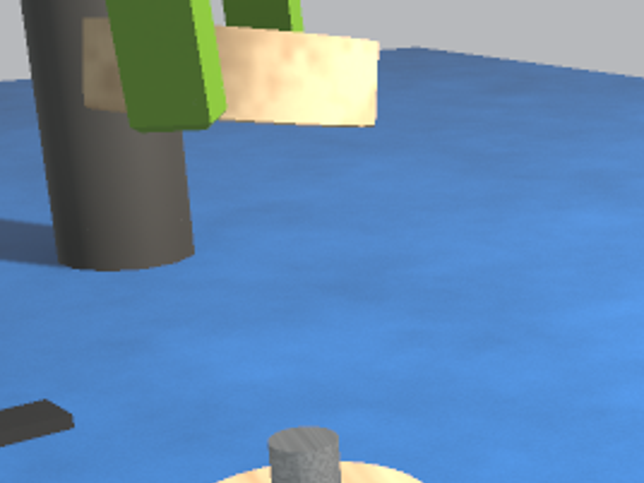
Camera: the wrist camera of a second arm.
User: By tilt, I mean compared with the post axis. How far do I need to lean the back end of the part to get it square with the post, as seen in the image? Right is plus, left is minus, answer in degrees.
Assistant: -6°

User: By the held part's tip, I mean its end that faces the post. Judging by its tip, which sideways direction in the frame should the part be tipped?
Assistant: Right

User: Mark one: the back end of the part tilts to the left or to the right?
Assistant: right

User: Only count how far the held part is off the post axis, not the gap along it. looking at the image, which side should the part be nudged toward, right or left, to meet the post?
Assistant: right

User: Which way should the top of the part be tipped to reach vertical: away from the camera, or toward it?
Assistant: toward

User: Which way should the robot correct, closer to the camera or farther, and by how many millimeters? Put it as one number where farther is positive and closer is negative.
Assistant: -1.7 mm

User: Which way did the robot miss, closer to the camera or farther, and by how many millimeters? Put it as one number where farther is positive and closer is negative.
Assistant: +1.7 mm

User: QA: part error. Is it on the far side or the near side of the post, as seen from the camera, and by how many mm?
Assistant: Far side, 1.7 mm
